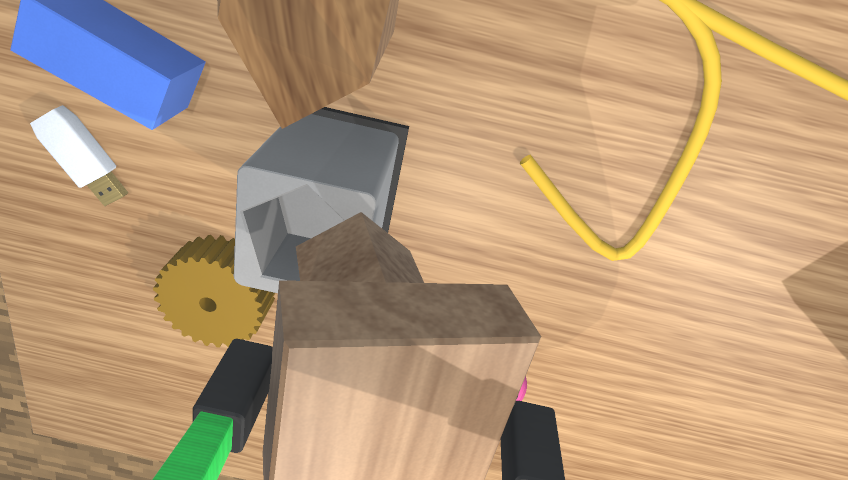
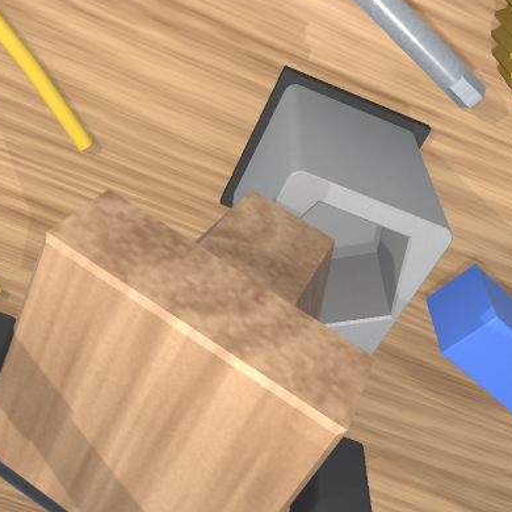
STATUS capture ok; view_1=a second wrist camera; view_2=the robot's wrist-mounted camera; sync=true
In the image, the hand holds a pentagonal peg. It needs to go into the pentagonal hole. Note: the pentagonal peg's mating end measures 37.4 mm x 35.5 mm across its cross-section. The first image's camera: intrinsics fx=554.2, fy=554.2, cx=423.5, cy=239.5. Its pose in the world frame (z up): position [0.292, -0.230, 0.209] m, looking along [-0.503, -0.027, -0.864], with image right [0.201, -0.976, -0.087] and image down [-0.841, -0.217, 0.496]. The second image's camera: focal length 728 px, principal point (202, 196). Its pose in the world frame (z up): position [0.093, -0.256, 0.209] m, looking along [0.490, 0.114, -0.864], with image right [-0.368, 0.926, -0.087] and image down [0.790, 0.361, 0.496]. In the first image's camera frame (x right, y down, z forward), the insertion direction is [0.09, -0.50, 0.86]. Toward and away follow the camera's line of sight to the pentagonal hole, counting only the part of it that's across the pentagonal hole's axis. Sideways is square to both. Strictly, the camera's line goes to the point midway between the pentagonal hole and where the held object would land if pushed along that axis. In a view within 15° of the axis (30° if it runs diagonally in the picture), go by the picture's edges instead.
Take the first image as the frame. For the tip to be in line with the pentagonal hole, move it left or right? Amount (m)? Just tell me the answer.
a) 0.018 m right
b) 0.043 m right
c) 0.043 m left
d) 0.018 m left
d
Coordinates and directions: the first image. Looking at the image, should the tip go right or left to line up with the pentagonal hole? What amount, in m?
Left, 0.018 m
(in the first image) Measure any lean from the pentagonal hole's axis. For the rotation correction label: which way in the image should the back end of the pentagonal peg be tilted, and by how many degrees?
Left, 19.1°
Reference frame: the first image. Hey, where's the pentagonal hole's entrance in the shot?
(300, 242)
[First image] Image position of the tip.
(352, 264)
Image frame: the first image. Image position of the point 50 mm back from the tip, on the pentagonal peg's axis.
(382, 373)
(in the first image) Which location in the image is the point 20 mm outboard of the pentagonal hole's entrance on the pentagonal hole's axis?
(282, 275)
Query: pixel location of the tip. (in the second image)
(265, 262)
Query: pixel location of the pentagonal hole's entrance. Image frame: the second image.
(333, 272)
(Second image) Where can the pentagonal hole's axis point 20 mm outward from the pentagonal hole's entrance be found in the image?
(339, 321)
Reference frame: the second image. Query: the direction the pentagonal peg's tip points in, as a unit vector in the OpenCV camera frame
[0.41, -0.36, 0.84]
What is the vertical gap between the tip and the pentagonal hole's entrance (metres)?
0.007 m
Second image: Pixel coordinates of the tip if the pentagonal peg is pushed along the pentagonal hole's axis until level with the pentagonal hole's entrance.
(266, 247)
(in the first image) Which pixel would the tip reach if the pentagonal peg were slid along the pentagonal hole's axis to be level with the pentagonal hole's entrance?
(356, 253)
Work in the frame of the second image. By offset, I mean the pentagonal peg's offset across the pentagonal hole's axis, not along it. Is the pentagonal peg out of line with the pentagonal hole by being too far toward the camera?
Yes
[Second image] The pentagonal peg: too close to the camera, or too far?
Too close
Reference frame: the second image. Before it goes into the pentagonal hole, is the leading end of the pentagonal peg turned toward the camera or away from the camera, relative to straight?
away
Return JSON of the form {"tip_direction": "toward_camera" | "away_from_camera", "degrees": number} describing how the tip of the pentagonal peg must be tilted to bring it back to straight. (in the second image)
{"tip_direction": "toward_camera", "degrees": 8.4}
